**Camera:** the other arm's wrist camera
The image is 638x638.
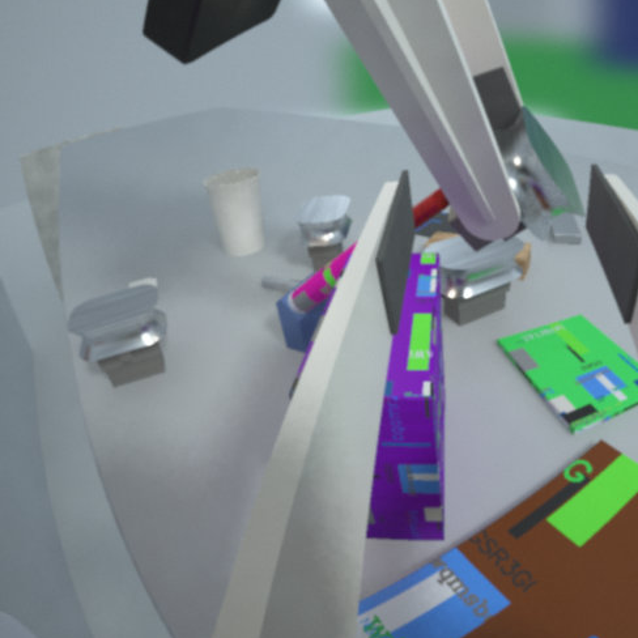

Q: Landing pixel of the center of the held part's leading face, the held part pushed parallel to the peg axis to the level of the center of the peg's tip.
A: (460, 217)

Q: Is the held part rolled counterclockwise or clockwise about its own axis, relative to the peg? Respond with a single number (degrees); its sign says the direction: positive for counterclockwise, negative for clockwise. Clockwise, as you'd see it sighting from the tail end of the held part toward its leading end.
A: 16.6

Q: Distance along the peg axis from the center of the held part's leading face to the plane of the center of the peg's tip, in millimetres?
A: 2.4 mm

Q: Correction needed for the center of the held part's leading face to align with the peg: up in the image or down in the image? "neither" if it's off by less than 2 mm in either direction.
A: Up

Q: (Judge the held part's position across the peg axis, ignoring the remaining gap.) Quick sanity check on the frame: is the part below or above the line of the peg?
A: Below

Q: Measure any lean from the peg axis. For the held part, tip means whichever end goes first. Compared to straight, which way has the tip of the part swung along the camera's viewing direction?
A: Toward the camera

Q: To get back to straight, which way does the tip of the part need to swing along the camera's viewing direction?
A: Away from the camera

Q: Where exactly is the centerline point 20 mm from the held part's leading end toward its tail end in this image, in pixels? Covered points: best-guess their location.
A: (507, 186)

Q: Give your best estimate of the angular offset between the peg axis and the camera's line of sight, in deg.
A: 63.3

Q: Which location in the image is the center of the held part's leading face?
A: (464, 214)
